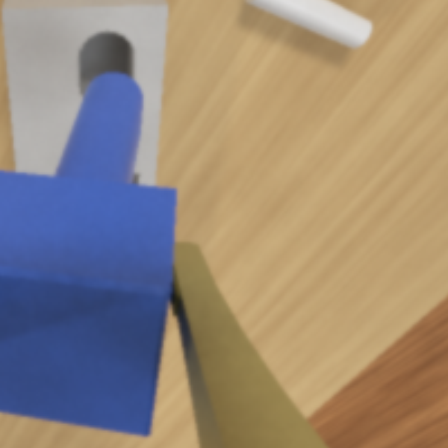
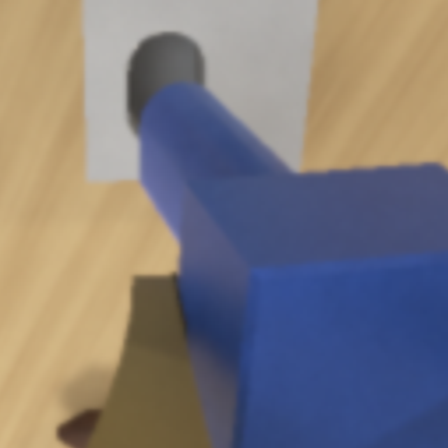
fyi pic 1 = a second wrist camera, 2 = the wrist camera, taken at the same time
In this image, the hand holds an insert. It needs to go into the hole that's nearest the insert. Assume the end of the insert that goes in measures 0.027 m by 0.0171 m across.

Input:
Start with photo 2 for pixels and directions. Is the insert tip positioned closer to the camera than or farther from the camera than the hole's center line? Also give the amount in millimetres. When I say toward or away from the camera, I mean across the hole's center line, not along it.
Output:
0.9 mm farther
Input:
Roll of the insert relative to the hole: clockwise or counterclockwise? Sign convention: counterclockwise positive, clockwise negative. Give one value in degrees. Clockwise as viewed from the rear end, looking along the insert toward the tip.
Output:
-1
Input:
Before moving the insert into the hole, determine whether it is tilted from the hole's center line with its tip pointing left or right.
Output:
Left
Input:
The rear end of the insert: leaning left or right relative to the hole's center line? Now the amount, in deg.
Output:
10 degrees right
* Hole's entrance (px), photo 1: (106, 73)
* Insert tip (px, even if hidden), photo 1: (113, 113)
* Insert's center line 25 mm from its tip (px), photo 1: (102, 155)
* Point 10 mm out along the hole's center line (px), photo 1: (108, 85)
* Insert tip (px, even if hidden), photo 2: (177, 143)
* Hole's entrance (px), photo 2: (166, 91)
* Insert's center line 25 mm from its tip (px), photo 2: (214, 188)
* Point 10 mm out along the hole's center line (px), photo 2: (169, 104)
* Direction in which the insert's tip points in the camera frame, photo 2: [-0.17, -0.50, 0.85]
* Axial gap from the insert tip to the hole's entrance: 33.1 mm
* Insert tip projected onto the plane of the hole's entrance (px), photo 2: (164, 95)
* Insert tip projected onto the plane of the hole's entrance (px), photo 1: (107, 70)
